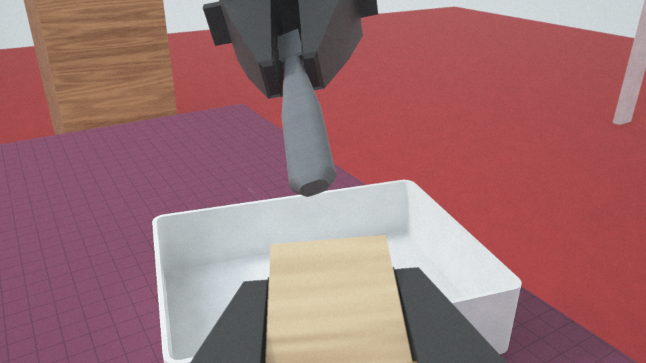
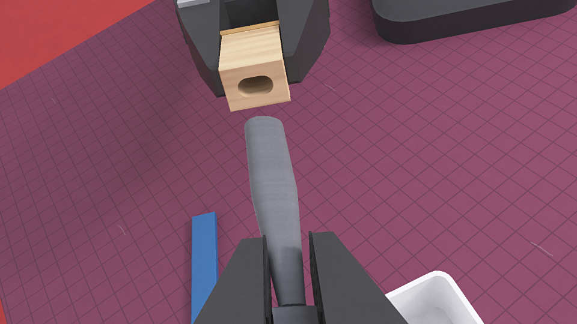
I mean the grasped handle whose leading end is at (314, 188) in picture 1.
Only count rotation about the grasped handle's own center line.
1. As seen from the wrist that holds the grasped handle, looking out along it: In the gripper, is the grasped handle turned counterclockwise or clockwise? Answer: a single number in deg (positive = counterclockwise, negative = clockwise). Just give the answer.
-9

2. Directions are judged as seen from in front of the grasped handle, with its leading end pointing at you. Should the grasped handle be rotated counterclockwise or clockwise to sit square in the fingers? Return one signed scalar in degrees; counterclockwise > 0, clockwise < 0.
-9

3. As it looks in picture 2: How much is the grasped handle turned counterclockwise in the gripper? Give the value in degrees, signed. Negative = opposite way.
-9
